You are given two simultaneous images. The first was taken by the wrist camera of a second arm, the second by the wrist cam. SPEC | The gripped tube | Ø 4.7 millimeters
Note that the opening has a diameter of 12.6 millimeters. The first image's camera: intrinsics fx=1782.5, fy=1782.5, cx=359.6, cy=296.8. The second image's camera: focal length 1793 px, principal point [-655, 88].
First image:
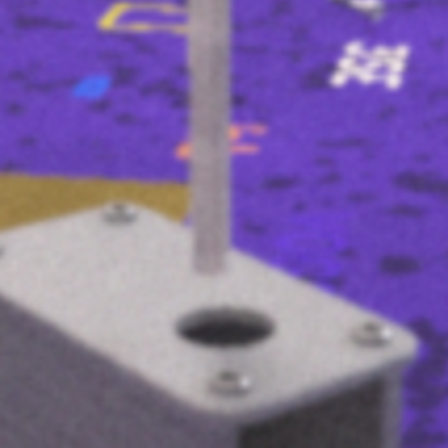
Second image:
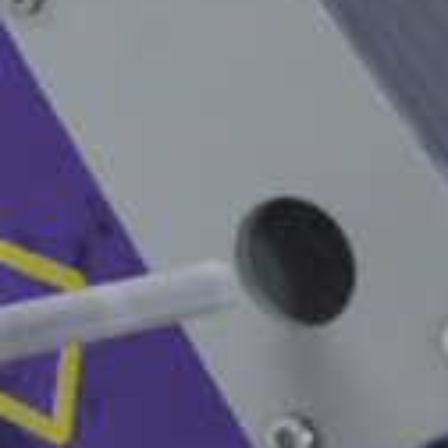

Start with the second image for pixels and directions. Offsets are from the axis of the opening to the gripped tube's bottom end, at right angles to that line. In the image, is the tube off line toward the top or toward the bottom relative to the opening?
Toward the bottom
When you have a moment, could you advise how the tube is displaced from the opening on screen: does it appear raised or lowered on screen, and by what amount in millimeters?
Lowered, 0.7 mm
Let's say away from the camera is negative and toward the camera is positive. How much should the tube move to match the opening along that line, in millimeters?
+2.0 mm
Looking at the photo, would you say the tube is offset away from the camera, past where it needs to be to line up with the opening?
Yes
